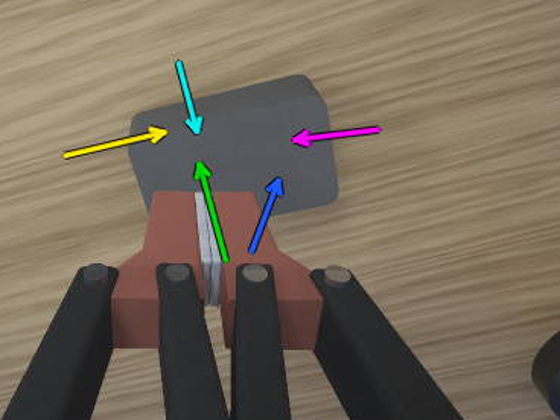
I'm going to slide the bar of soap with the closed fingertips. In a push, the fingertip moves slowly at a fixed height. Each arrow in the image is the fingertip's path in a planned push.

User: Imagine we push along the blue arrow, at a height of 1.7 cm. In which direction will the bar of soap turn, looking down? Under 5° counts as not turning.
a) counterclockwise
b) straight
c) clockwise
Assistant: a
